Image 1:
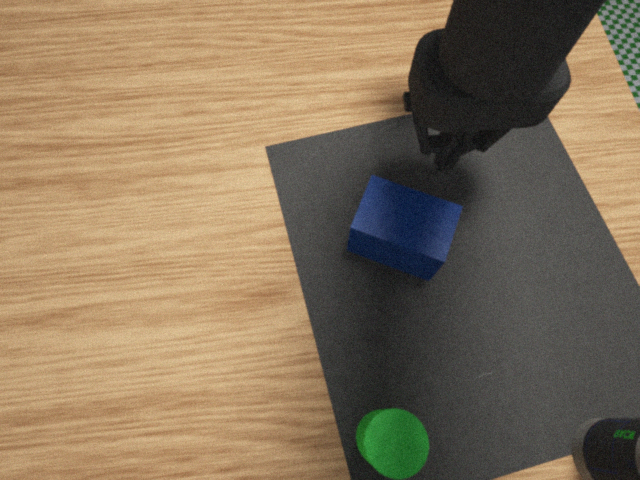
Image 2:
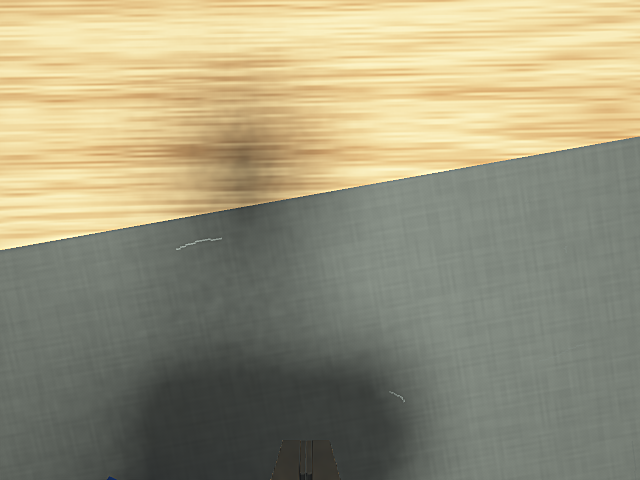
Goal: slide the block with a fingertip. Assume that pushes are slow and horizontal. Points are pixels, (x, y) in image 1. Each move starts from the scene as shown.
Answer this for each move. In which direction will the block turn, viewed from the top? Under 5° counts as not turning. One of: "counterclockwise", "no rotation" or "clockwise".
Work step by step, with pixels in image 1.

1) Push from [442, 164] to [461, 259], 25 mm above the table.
Center of mass: [401, 229]
Looking along the push, its line passes 42 mm left of the center of mass.
Pushing on the left turns it clockwise.
Answer: clockwise

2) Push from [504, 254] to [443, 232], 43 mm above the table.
Center of mass: [401, 229]
Looking along the push, its line passes 1 mm right of the center of mass.
That leaves almost no lever to turn it.
Answer: no rotation
